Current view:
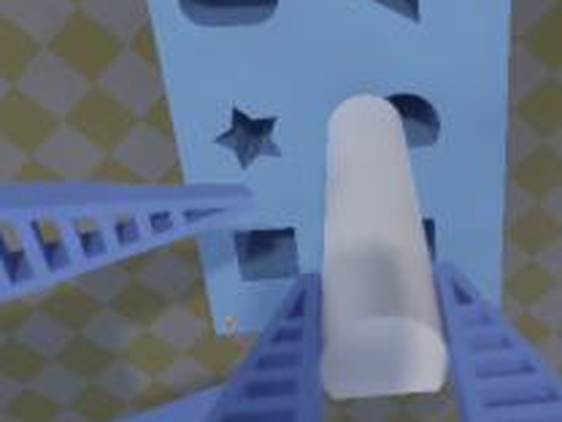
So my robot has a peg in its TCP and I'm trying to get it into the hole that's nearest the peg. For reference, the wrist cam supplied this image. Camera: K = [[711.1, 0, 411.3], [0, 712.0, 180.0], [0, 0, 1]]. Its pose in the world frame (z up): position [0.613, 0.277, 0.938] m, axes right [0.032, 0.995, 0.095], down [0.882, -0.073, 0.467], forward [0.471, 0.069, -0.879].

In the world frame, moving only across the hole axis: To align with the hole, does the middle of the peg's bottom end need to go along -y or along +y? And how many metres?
+y, 0.012 m
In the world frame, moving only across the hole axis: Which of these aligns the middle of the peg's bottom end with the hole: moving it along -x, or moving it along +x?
+x
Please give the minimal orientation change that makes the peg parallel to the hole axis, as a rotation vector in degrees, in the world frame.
[0, 0, 0]
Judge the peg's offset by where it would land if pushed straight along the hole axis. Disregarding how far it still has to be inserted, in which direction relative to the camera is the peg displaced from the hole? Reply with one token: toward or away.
toward
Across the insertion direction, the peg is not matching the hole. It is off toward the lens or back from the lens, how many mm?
Toward the lens, 5 mm.
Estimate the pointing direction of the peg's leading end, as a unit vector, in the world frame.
[0.00, 0.01, -1.00]
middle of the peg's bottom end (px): (365, 130)
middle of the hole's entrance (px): (403, 128)
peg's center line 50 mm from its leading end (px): (372, 215)
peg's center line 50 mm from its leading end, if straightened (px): (373, 215)
